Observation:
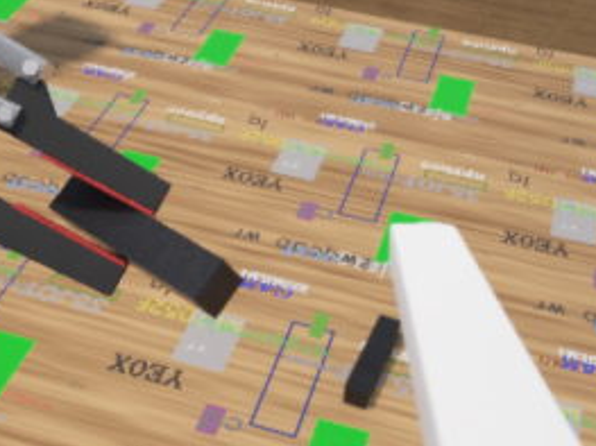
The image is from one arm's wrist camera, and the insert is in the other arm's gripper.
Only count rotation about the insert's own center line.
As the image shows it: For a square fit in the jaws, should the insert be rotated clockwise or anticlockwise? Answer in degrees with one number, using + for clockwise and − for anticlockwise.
-12.2

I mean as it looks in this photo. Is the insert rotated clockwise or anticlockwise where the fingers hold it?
clockwise

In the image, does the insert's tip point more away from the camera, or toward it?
toward

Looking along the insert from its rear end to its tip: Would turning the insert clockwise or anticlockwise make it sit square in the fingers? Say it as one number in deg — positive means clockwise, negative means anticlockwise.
12.2
